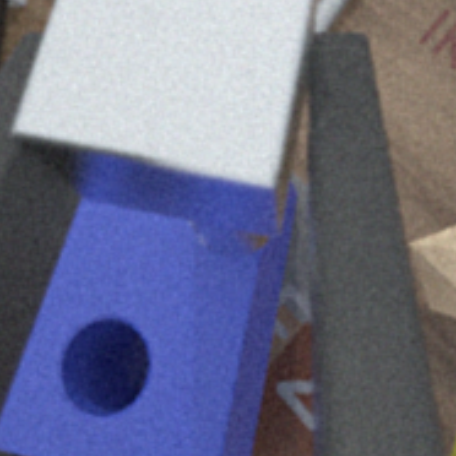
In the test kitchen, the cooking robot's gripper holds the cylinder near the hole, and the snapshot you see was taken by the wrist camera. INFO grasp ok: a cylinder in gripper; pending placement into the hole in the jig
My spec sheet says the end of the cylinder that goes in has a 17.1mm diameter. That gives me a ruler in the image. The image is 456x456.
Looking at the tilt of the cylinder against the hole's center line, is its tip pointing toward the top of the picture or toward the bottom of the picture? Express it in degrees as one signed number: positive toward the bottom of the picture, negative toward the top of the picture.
2

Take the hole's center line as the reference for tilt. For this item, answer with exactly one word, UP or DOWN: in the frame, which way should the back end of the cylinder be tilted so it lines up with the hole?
DOWN

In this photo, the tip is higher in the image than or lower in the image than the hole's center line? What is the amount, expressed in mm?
higher, 28.0 mm

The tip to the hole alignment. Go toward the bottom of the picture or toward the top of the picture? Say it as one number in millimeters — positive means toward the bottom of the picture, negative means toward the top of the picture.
28.0

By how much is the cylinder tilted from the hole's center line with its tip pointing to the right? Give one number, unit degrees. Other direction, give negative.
-5

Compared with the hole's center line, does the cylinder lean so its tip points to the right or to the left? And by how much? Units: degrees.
left, 5°
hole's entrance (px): (104, 366)
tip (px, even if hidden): (235, 214)
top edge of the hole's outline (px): (107, 318)
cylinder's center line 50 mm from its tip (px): (215, 156)
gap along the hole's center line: 2.4 mm
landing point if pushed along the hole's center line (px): (237, 215)
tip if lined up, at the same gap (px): (100, 367)
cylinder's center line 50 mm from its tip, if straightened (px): (186, 169)
